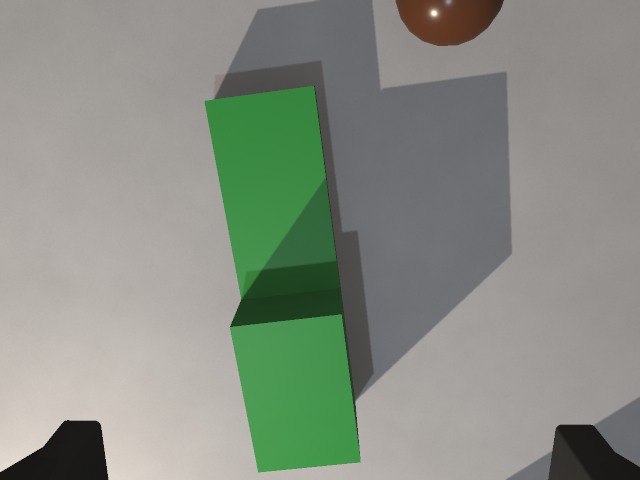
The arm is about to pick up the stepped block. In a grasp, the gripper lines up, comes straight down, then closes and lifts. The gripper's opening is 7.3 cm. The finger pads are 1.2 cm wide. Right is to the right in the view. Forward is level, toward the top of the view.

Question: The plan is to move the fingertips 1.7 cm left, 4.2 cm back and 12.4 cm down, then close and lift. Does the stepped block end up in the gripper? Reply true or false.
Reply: true

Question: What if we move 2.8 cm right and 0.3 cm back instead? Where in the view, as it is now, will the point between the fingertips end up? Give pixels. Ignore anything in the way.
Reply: (493, 478)
